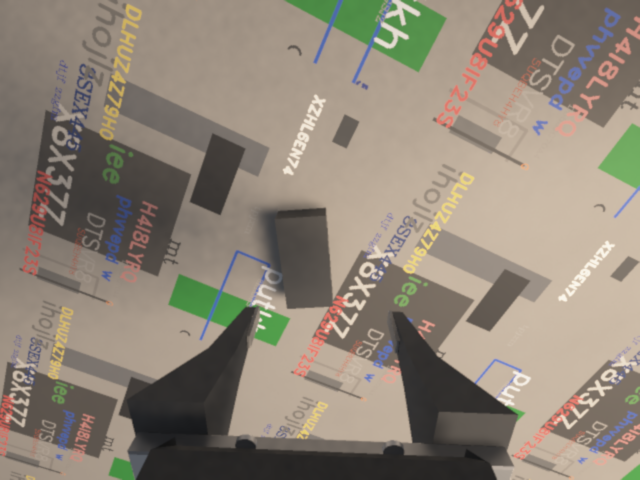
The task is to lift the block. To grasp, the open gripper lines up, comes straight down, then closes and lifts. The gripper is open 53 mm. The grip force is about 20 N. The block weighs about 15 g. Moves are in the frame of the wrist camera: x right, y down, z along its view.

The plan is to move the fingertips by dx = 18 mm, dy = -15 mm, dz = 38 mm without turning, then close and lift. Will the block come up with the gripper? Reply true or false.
false

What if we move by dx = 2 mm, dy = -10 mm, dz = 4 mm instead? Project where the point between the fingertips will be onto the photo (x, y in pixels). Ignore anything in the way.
(328, 287)
